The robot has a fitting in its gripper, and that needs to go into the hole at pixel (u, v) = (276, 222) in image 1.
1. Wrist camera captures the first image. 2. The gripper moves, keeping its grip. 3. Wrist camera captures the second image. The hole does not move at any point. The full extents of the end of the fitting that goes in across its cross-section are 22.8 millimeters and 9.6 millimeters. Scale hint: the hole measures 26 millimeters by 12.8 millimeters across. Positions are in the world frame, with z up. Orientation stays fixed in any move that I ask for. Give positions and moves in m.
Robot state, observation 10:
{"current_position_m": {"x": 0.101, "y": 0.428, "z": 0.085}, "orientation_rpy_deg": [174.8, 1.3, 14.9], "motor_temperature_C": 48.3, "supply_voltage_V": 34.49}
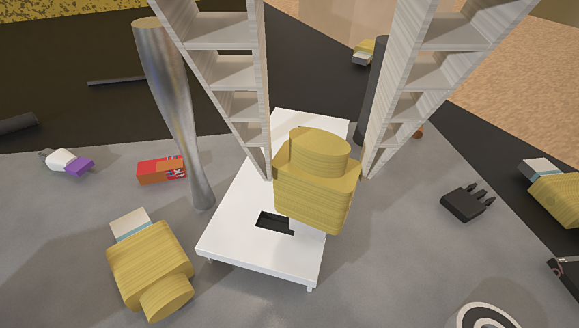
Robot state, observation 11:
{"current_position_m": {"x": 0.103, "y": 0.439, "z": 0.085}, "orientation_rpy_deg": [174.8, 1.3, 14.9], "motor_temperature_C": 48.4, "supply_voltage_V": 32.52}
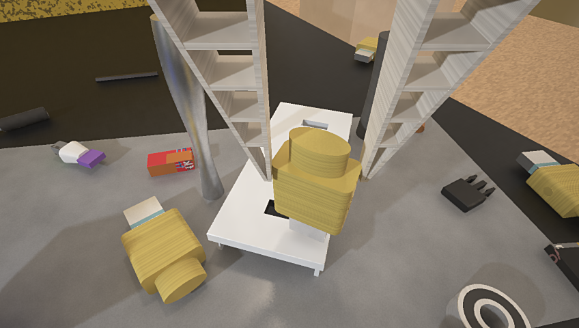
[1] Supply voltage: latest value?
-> 32.52 V
